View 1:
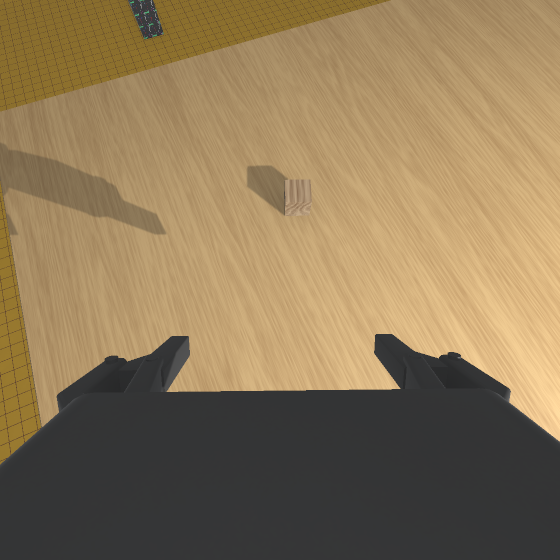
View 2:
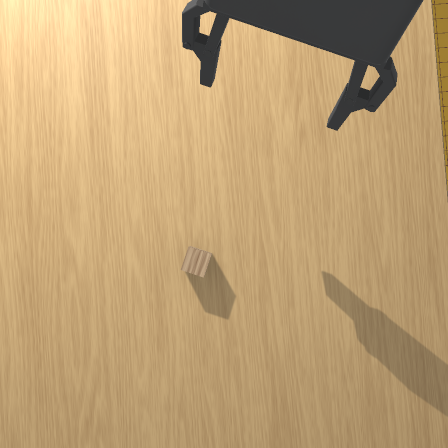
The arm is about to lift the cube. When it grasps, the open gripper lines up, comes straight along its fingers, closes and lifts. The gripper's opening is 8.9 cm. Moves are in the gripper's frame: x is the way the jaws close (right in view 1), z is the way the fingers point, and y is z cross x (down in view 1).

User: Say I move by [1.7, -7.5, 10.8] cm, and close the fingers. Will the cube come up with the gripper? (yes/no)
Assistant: no
